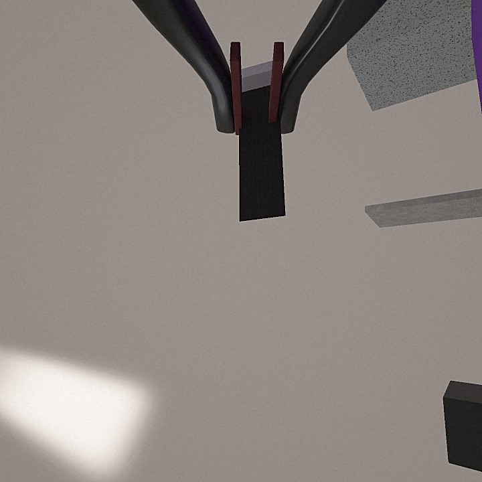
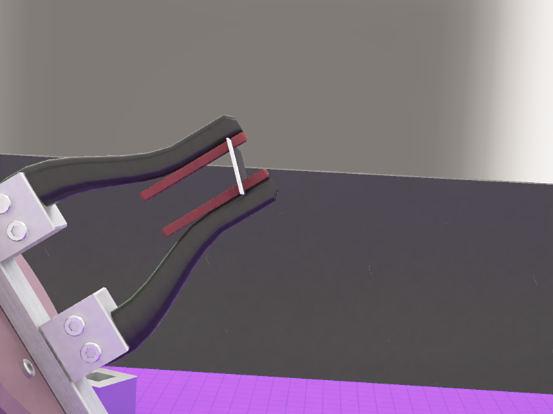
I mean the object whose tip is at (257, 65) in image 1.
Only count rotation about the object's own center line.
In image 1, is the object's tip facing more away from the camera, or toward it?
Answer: Away

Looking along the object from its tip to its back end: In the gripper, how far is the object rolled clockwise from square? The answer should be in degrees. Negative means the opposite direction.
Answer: 17

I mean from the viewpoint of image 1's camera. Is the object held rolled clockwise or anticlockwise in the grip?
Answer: Anticlockwise

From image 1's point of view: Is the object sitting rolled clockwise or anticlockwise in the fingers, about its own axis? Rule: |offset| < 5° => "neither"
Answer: Anticlockwise
